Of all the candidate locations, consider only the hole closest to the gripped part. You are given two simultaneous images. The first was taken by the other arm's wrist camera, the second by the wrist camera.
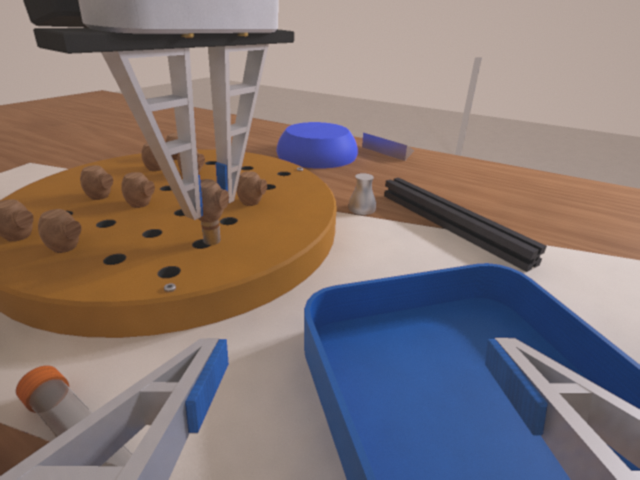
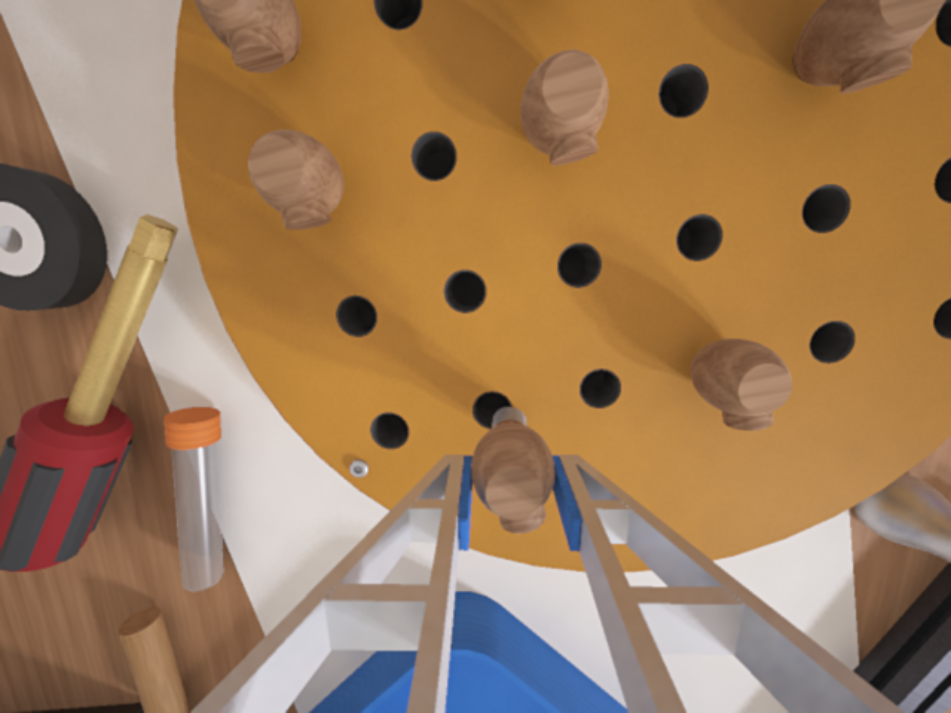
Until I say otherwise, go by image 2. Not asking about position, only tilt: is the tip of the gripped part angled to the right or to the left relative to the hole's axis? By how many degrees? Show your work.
Tip at [509, 422]
30 mm back along its center line: [513, 477]
If it were straight, that would be at [515, 475]
The difference has a component of 2.1 px to the left
At about 4.73 px/mm, that's 2.1 / 4.73 = 0.4 mm
Its back end leans asin(0.4 / 30) = 1° that way, so its tip points to the right
Answer: 1 deg right
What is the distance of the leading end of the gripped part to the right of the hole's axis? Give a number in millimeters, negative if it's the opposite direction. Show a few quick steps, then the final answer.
Tip at [509, 422], hole at [492, 410]
Gap along the axis ≈ 0.6 mm
Pushed straight in, it lands at [509, 421]
Its miss has a component of 16.1 px to the right
Scale that way ≈ 3.5 px/mm
Offset = 16.1 / 3.5 = 4.6 mm
Answer: 4.6
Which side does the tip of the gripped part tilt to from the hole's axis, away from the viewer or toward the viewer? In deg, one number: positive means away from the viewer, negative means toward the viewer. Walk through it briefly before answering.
Tip at [509, 422]
30 mm back along its center line: [513, 477]
If it were straight, that would be at [515, 475]
The difference has a component of 1.9 px away from the viewer
At about 4.31 px/mm, that's 1.9 / 4.31 = 0.4 mm
Its back end leans asin(0.4 / 30) = 1° that way, so its tip points toward the viewer
Answer: -1
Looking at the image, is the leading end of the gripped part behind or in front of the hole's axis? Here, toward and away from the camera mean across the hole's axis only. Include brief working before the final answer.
Image 2: tip at [509, 422], hole at [492, 410]
Image 1: tip at [212, 241], hole at [202, 243]
Let g be the gap along the axis, d the offset away from image 2's camera, and s the offset to the right in image 2
s ≈ 4.6 mm
In image 2 it looks 3.3 mm out along the axis: 0.34 g + 0.94 d - 0.05 s = 3.3
In image 1 it looks 0.9 mm out along the axis: 0.87 g - 0.35 d + 0.35 s = 0.9
Solving: g = 0.6 mm, d = 3.5 mm
Answer: Behind
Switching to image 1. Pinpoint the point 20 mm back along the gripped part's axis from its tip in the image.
[208, 210]
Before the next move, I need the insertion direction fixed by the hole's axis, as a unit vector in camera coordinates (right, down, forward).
[-0.03, 0.86, 0.50]
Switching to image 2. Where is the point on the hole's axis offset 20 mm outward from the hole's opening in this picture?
[492, 439]
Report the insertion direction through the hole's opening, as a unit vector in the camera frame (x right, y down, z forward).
[0.04, -0.21, 0.98]
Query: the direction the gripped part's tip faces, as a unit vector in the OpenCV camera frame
[0.06, -0.23, 0.97]
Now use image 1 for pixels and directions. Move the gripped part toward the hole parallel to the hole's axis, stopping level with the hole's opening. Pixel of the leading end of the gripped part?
[212, 241]
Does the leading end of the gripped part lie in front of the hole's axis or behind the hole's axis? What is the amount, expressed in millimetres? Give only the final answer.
0.8 mm behind
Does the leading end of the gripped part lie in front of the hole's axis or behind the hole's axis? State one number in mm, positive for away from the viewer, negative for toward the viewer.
0.8
